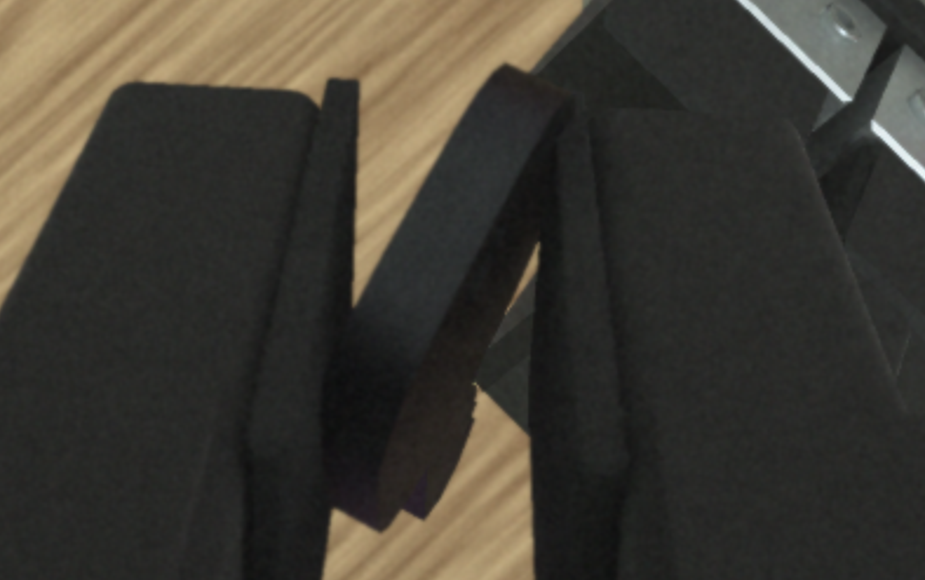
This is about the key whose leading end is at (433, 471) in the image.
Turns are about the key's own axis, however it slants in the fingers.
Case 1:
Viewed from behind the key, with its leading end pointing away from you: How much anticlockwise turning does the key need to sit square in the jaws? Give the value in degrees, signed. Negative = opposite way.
24

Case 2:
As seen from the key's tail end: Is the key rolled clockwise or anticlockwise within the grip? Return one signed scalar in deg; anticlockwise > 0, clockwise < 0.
-24

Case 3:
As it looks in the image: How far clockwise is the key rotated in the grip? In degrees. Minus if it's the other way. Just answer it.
24

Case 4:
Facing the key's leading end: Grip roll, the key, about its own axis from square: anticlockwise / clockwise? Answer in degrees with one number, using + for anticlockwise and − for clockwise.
24
